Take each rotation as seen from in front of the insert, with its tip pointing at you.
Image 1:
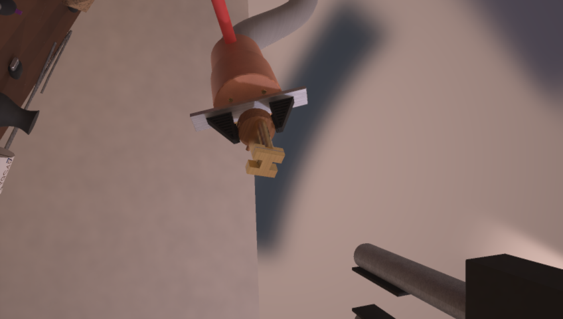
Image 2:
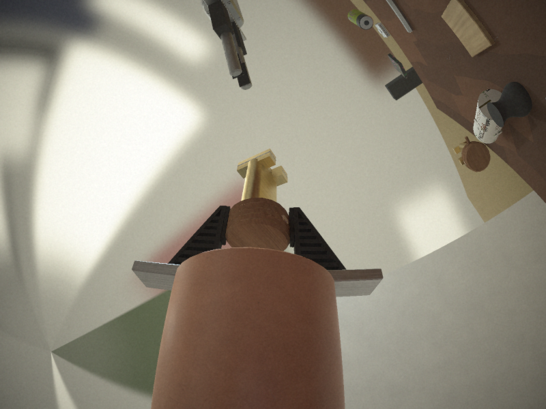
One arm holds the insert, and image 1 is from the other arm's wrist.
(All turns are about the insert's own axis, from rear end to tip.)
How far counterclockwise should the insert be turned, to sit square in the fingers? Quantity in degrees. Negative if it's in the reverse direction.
30
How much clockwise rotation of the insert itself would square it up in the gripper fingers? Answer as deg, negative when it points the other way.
-30
